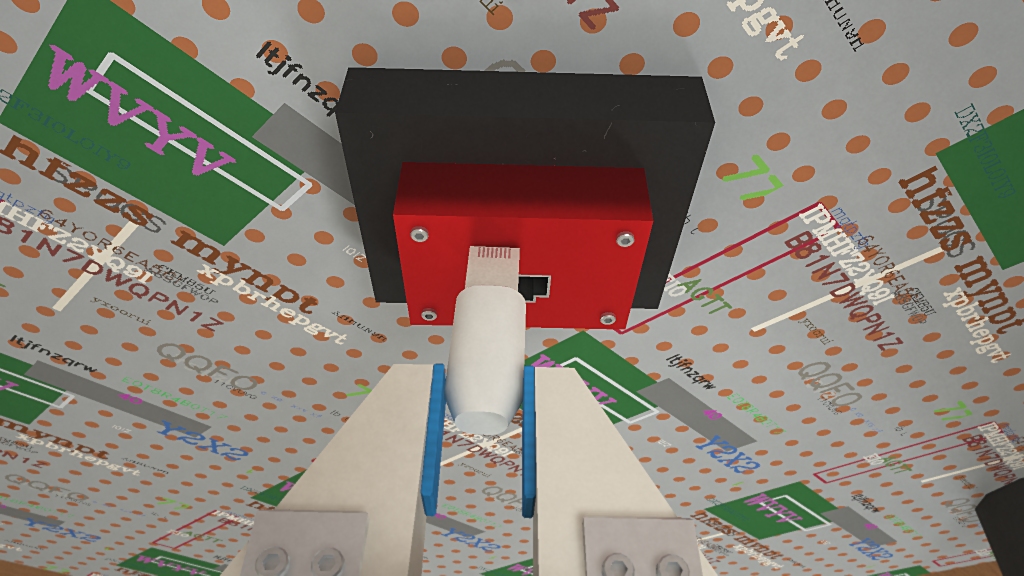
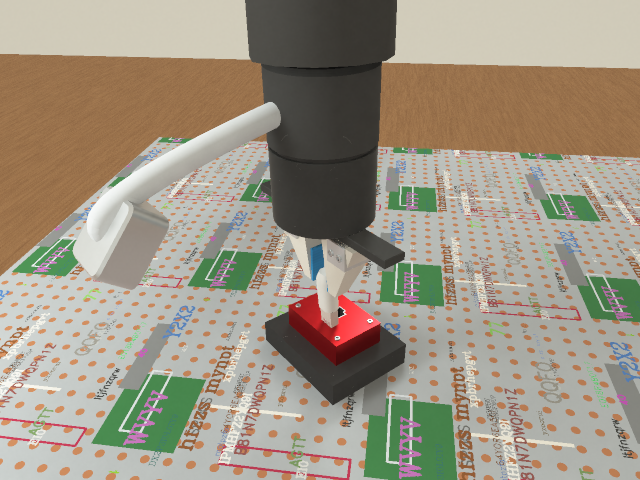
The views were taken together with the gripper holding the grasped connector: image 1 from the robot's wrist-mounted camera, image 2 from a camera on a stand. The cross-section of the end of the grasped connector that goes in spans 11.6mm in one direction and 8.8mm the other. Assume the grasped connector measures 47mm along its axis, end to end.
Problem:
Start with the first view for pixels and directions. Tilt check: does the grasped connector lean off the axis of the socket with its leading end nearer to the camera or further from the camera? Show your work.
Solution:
Leading end at [494, 256]
30 mm back along its center line: [486, 355]
If it were straight, that would be at [490, 363]
The difference has a component of 8.0 px nearer to the camera
At about 2.69 px/mm, that's 8.0 / 2.69 = 3.0 mm
Its rear end leans asin(3.0 / 30) = 6° that way, so its leading end points further from the camera
Answer: Further
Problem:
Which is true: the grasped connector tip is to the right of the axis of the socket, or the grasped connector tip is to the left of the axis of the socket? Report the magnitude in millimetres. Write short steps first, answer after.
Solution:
Leading end at [494, 256], socket at [522, 285]
Gap along the axis ≈ 0.6 mm
Pushed straight in, it lands at [494, 255]
Its miss has a component of 28.6 px to the left
Scale that way ≈ 4.11 px/mm
Offset = 28.6 / 4.11 = 7.0 mm
Answer: Left, 7.0 mm
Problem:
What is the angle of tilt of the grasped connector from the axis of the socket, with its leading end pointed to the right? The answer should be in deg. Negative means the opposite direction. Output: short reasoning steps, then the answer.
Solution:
Leading end at [494, 256]
30 mm back along its center line: [486, 355]
If it were straight, that would be at [490, 363]
The difference has a component of 3.7 px to the left
At about 4.84 px/mm, that's 3.7 / 4.84 = 0.8 mm
Its rear end leans asin(0.8 / 30) = 2° that way, so its leading end points to the right
Answer: 2
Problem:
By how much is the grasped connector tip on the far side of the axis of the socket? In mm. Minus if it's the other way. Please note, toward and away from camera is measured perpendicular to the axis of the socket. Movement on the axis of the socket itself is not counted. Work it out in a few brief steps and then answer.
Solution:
The first view: leading end at [494, 256], socket at [522, 285]
The second view: leading end at [330, 322], socket at [336, 311]
Let g be the gap along the axis, d the offset away from the first view's camera, and s the offset to the right in the first view
s ≈ -7.0 mm
In the first view it looks -6.8 mm out along the axis: 0.77 g + 0.64 d + 0.02 s = -6.8
In the second view it looks -4.3 mm across the axis (right is positive): 0.78 d - 0.63 s = -4.3
Solving: g = 0.6 mm, d = -11.2 mm
Answer: -11.2
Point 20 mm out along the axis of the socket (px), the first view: [522, 352]
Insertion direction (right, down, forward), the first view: [0.01, -0.77, 0.64]
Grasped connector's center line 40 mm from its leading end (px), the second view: [326, 279]
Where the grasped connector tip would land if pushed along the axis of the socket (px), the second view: [330, 322]
